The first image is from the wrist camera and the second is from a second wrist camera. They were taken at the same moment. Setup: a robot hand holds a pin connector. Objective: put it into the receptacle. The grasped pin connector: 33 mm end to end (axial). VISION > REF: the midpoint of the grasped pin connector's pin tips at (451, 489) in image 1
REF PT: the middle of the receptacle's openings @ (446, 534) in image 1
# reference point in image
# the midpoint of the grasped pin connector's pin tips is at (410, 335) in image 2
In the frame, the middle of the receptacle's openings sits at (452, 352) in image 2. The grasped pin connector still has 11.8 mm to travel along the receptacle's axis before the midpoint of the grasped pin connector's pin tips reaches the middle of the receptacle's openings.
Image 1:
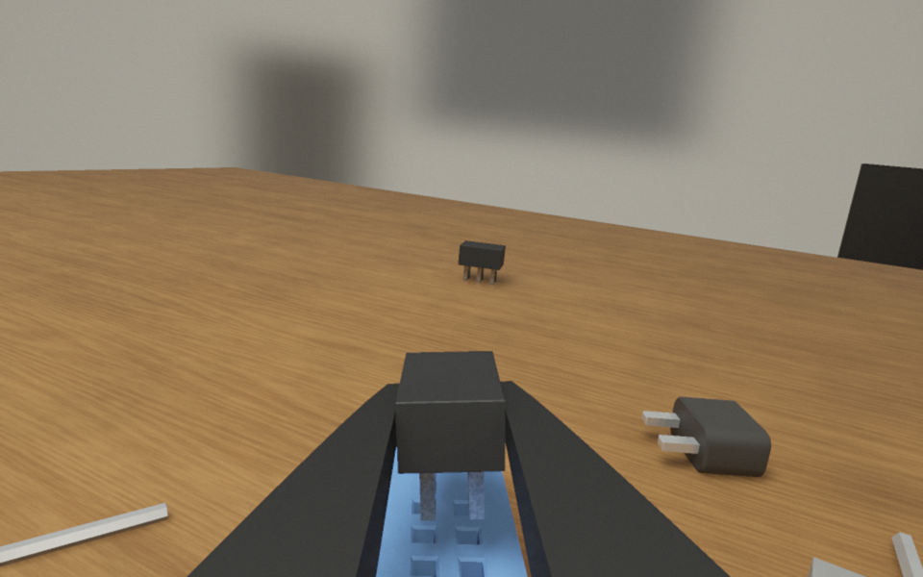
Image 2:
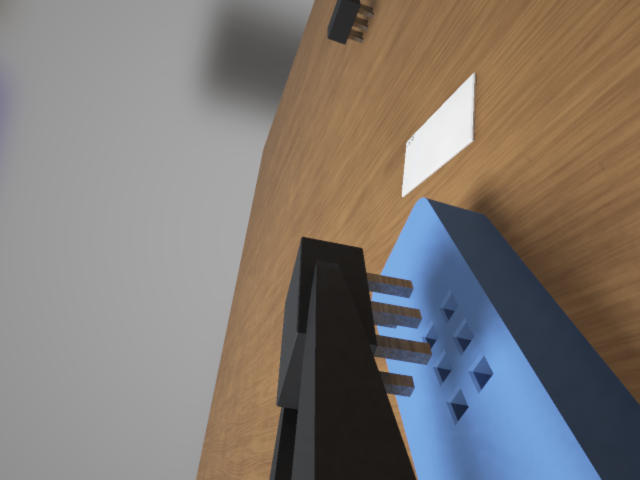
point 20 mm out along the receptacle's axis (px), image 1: (453, 469)
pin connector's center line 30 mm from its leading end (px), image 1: (450, 384)
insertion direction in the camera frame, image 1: [-0.09, 0.96, 0.26]
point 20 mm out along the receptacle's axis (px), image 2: (384, 338)
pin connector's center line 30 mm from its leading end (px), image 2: (300, 316)
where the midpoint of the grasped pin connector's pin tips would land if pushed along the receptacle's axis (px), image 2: (449, 343)
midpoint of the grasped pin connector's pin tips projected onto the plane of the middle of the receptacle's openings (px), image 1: (448, 527)
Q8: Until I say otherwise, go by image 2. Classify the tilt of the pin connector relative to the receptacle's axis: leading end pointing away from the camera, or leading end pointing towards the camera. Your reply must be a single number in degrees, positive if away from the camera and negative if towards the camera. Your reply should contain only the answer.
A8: -6
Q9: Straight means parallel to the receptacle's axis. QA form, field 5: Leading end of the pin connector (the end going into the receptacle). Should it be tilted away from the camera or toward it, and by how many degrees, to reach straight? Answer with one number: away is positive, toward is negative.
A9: 6°
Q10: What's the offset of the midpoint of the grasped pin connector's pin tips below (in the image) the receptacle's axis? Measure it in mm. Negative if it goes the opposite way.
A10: -2
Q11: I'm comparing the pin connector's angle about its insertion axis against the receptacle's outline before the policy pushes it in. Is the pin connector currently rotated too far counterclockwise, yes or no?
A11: No.
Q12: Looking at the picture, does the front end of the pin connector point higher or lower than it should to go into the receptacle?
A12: higher
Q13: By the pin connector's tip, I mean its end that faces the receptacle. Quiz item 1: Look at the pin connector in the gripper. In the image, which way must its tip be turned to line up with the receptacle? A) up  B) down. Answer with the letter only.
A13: B
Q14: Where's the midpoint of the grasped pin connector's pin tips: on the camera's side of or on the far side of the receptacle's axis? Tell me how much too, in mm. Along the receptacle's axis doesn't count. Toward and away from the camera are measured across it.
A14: far side, 2 mm
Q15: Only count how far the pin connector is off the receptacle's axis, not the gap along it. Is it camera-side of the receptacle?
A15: No.
